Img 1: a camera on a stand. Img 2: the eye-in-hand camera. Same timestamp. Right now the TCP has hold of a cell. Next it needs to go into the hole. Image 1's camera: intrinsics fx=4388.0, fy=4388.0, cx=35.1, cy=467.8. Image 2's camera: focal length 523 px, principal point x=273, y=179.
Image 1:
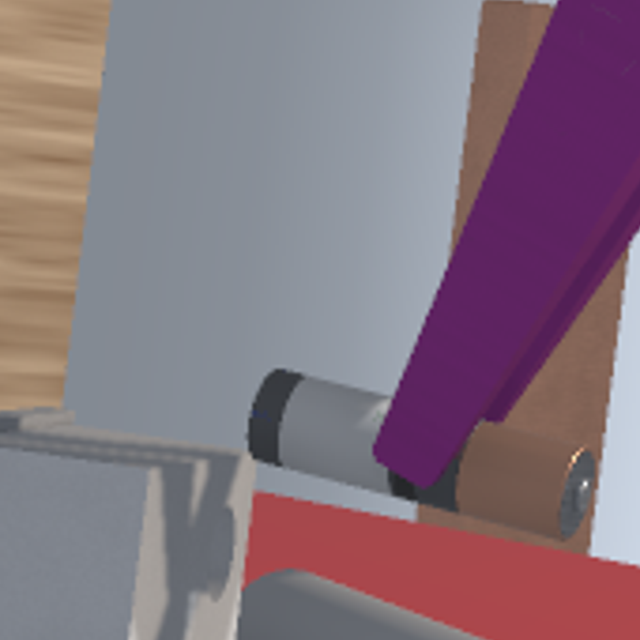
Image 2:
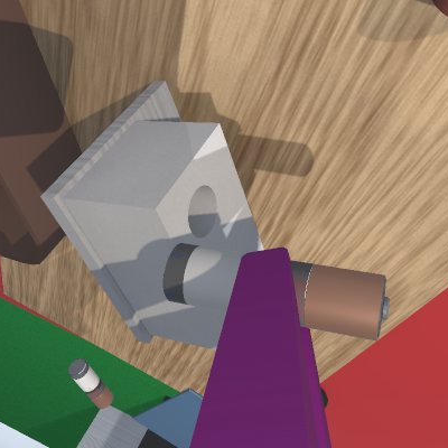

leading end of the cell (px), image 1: x=266, y=414
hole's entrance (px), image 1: x=221, y=554
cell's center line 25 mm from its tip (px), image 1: x=419, y=453
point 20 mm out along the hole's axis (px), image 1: x=350, y=573
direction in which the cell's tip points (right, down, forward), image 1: [-0.88, -0.24, 0.41]
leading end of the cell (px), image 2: x=175, y=271
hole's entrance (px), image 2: x=203, y=211
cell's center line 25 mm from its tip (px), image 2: x=273, y=288
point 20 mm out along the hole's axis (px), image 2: x=268, y=218
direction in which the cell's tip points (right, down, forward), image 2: [-0.96, -0.11, 0.26]
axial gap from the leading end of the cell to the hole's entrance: 4.0 mm
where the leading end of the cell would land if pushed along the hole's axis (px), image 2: x=162, y=269
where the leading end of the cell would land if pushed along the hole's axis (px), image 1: x=240, y=410
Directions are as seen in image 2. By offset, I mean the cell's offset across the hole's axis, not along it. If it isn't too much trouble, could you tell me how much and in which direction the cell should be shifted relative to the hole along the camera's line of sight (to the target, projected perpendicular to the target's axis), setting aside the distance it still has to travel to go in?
14.4 mm away from the camera
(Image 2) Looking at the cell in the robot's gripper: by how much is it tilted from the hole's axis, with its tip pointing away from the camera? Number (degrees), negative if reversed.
-9.9
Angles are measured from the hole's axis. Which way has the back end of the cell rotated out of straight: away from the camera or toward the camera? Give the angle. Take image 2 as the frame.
Away from the camera, 9.9°
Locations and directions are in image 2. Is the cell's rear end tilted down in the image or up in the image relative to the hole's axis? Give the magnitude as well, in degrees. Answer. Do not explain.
0.9° down
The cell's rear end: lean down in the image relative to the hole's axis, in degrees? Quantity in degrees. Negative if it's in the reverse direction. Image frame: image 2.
0.9
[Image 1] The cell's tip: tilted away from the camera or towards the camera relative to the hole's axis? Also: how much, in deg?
7.8° away
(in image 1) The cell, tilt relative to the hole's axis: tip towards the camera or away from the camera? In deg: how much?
7.8° away
